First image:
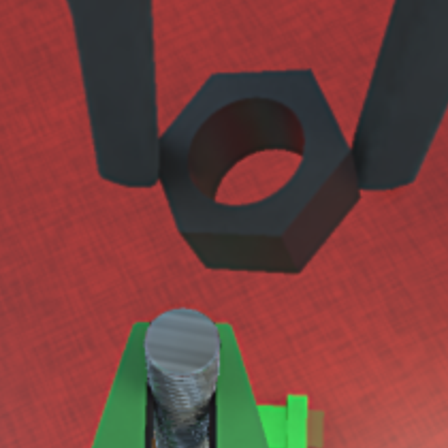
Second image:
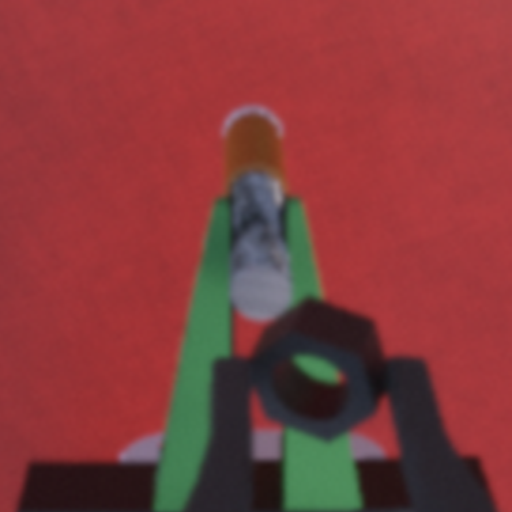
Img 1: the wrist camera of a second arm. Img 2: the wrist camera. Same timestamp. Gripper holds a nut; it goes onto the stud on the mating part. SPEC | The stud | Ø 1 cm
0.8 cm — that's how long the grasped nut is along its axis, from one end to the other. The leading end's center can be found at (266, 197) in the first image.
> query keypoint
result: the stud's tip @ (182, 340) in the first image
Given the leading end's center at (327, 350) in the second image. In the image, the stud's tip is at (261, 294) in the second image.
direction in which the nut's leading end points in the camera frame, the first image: [0.32, 0.28, 0.91]
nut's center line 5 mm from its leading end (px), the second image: (317, 372)
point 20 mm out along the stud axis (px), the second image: (265, 361)
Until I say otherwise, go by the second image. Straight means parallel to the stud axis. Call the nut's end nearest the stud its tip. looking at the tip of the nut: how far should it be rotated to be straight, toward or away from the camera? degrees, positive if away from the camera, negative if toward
+6°
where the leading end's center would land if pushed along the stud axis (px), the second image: (315, 271)
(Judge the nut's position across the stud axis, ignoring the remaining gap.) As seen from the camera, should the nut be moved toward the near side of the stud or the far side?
far
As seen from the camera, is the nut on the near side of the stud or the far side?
near
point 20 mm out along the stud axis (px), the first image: (181, 250)
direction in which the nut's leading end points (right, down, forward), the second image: [0.33, -0.57, 0.75]
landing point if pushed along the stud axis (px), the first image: (247, 313)
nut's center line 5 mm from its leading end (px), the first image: (254, 170)
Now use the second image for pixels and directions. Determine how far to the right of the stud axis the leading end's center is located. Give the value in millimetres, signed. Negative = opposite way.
8.7
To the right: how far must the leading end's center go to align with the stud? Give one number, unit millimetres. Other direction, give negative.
-8.7
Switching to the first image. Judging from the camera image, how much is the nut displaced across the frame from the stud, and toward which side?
8.0 mm toward the right
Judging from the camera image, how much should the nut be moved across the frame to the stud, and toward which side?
8.0 mm toward the left
